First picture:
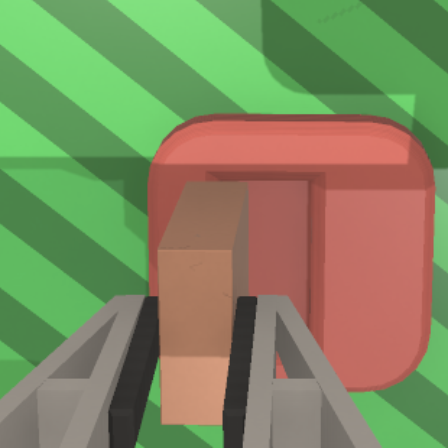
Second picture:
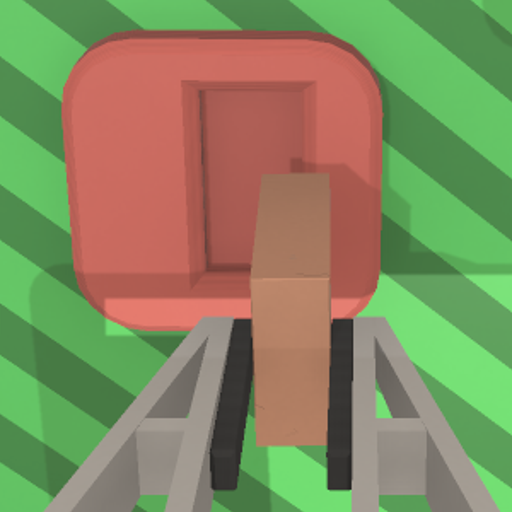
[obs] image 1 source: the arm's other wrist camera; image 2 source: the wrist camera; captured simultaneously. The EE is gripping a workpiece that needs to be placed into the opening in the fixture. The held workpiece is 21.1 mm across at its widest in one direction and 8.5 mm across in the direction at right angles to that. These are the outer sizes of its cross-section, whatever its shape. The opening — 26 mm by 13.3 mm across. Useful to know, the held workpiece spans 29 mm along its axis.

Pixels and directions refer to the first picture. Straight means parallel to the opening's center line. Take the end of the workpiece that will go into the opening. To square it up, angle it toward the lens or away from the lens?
Toward the lens
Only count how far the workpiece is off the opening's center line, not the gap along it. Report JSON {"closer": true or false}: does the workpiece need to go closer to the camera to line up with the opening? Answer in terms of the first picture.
{"closer": false}
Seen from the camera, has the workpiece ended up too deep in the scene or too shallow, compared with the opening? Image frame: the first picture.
Too shallow
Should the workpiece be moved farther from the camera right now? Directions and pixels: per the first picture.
Yes
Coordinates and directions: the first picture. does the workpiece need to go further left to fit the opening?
no
